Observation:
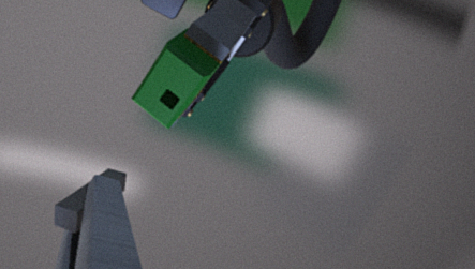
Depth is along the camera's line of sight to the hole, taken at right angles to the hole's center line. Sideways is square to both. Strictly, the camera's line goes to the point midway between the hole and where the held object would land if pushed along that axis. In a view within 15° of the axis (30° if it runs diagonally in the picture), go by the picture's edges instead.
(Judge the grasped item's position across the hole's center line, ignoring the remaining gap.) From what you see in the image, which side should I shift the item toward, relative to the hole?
The left

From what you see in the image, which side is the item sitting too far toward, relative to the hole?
The right

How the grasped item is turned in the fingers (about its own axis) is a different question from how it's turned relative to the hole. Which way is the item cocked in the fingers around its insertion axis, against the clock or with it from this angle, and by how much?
Against the clock, 27°

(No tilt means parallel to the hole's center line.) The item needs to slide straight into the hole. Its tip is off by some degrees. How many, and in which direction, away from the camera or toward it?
16 degrees, away from the camera.

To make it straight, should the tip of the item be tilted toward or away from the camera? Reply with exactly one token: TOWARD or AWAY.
TOWARD

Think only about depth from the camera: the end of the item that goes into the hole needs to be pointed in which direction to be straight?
Toward the camera

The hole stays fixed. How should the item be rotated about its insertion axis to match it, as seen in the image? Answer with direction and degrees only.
clockwise 31 degrees
